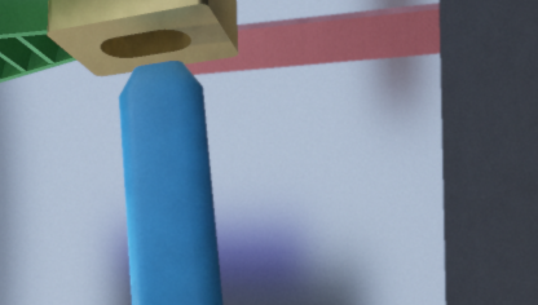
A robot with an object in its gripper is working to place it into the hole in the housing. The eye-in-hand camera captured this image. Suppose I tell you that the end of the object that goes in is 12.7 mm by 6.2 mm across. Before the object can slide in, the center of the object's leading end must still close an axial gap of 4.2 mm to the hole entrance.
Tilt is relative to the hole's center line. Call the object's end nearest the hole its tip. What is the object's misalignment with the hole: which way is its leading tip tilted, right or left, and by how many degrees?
Left, 4.6 degrees

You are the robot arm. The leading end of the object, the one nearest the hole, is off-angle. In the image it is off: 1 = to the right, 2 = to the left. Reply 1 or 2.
2

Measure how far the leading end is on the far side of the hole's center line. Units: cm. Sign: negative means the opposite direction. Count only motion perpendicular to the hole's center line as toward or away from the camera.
-0.12

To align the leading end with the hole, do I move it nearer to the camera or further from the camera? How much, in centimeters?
Further, 0.12 cm

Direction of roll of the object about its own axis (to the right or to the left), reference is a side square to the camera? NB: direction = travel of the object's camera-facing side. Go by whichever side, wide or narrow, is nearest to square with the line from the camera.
Left

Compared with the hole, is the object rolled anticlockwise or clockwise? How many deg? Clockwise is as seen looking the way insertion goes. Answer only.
Clockwise, 7.0 deg

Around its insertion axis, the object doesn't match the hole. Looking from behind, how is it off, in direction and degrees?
Clockwise by 7.0°

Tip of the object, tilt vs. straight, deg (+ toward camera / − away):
3.7°

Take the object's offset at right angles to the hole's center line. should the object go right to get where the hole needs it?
no

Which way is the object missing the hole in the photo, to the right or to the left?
It's missing it to the right.
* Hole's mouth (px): (145, 44)
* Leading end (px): (158, 67)
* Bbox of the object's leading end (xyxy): [133, 60, 183, 73]
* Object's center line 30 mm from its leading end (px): (174, 270)
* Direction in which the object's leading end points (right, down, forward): [-0.07, -0.98, 0.20]
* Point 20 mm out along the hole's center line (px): (143, 171)
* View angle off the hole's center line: 64.8 deg
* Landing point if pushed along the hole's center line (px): (158, 41)
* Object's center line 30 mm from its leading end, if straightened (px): (157, 269)
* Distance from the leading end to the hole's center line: 0.24 cm
